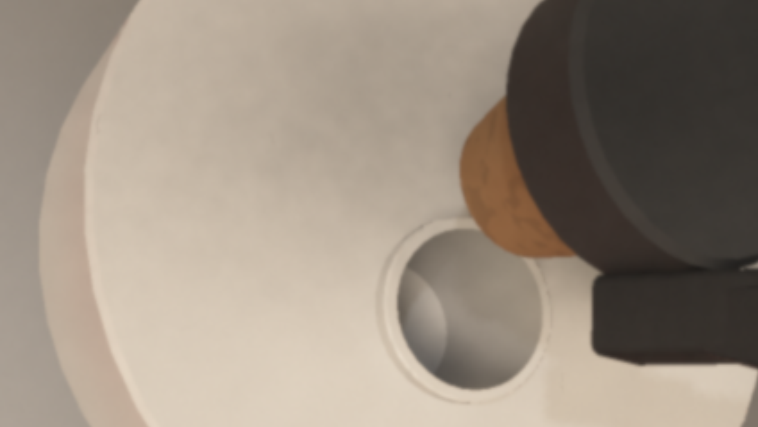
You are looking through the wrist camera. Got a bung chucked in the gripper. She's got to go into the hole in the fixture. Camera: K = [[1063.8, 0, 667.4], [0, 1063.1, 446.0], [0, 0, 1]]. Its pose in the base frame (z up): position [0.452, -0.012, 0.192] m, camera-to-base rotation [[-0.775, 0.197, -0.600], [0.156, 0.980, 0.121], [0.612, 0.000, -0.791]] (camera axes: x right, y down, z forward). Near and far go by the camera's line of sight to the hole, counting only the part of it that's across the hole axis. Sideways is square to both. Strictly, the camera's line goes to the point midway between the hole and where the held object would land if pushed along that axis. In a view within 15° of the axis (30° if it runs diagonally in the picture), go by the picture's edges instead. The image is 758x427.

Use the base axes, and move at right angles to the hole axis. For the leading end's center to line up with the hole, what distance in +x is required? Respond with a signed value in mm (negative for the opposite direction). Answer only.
-5.2
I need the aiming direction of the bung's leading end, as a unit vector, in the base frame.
[0.04, 0.04, -1.00]
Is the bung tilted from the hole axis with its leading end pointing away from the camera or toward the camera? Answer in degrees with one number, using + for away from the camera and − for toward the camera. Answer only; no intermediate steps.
-2.8
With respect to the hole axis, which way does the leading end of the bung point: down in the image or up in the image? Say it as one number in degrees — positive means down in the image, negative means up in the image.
1.9
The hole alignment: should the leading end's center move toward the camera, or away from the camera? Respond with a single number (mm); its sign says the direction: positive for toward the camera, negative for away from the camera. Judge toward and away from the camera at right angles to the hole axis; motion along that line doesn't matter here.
-2.9
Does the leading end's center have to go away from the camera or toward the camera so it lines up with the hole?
Away
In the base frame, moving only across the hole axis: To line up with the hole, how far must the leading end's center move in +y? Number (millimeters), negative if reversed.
13.9
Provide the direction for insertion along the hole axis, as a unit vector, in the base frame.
[0.00, 0.00, -1.00]
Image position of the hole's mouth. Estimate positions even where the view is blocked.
(473, 309)
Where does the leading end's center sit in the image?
(525, 184)
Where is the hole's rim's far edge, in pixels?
(538, 288)
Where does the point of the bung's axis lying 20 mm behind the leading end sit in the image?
(618, 143)
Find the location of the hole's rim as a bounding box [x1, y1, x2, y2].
[397, 228, 542, 390]
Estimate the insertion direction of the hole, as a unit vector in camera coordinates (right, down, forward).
[-0.61, 0.00, 0.79]
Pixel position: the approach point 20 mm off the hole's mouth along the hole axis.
(539, 295)
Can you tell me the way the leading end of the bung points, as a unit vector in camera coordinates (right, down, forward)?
[-0.64, 0.05, 0.77]
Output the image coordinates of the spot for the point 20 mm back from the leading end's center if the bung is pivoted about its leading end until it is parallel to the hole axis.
(613, 150)
